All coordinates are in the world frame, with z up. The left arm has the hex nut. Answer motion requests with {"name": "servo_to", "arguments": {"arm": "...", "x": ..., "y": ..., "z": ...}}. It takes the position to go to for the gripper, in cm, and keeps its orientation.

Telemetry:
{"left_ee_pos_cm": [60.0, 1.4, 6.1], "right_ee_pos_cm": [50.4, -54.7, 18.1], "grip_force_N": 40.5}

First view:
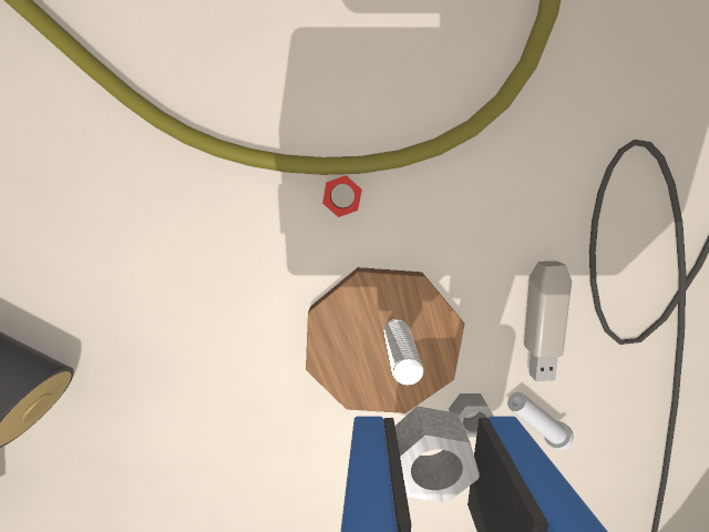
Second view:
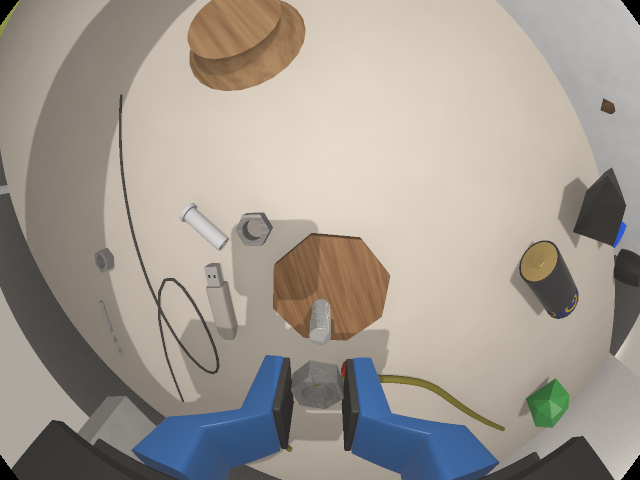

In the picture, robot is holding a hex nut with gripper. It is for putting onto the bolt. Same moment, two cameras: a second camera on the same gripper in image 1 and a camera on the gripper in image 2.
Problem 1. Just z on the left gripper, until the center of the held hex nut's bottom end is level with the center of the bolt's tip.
{"name": "servo_to", "arguments": {"arm": "left", "x": 60.0, "y": 1.4, "z": 3.6}}
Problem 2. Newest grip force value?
40.5 N
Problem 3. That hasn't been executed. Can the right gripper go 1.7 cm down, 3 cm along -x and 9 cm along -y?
{"name": "servo_to", "arguments": {"arm": "right", "x": 47.4, "y": -63.7, "z": 16.4}}
